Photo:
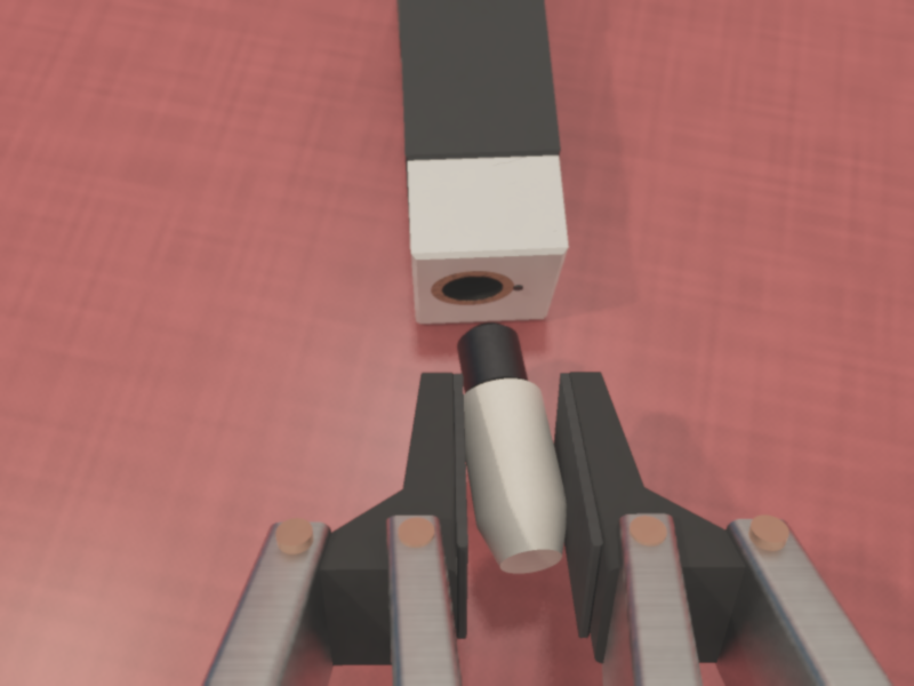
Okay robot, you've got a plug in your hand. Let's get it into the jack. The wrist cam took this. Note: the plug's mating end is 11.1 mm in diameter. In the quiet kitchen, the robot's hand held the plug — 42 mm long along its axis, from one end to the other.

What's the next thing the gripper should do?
Swing the plug's rear end 6° to the left and 14° further from the camera, pivoting on its tip. Move the plug 2.0 mm to the left and 5.8 mm further from the camera. Then slide it straight in.
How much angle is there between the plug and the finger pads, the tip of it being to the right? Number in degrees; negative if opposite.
-7
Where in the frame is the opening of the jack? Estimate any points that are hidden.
[472, 288]
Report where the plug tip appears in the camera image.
[486, 335]
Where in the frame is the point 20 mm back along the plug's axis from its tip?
[505, 433]
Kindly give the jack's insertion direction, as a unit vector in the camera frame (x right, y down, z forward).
[-0.05, -0.94, 0.34]
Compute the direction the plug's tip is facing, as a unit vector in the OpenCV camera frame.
[-0.14, -0.82, 0.56]
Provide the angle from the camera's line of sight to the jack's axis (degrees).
66
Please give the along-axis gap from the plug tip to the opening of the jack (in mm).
11.8
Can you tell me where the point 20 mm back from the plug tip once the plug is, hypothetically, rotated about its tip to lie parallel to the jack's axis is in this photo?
[493, 445]
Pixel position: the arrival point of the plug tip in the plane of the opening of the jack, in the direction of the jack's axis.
[482, 275]
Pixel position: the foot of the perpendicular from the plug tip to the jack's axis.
[476, 347]
